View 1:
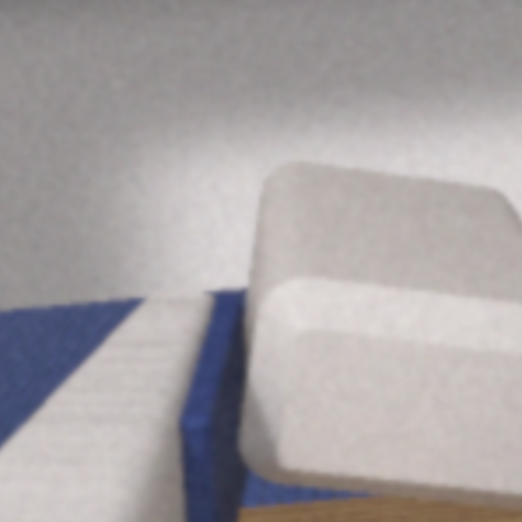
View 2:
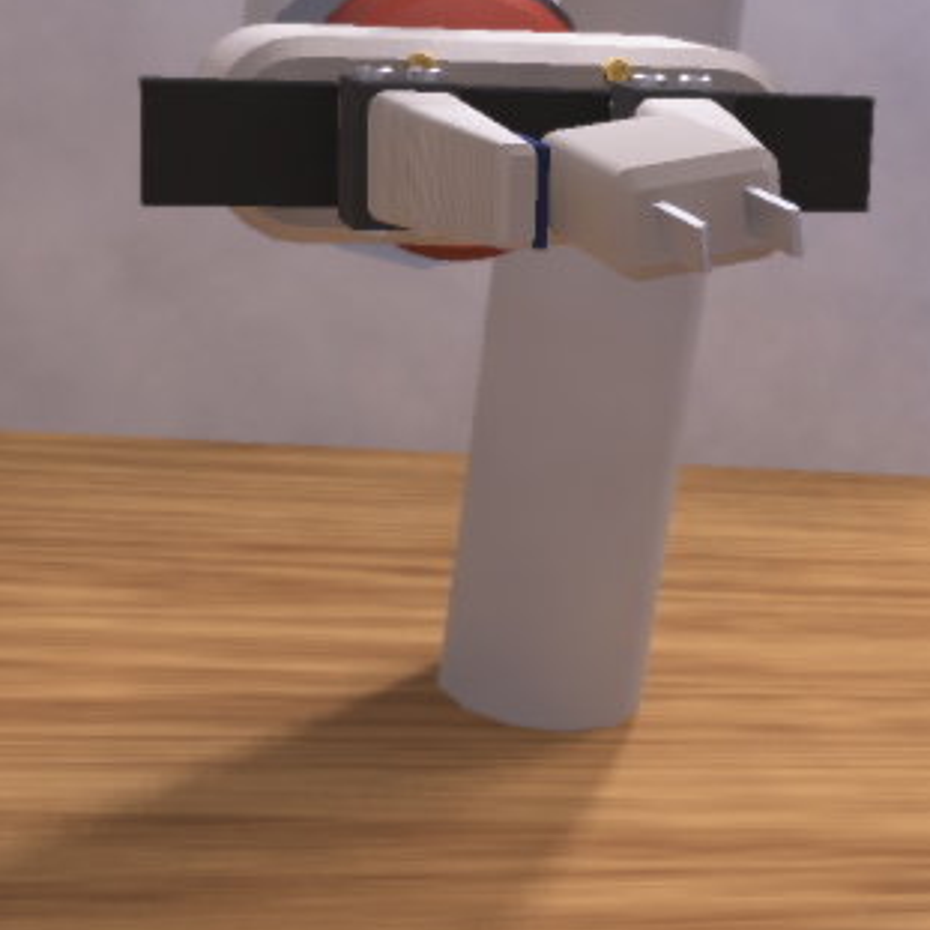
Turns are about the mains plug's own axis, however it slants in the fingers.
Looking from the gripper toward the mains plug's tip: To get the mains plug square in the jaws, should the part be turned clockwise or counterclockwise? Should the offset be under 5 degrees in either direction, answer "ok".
counterclockwise

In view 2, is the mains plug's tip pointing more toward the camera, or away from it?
toward

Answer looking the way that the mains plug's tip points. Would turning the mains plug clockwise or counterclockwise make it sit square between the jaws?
counterclockwise

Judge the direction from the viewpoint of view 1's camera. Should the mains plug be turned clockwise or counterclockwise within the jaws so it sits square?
counterclockwise
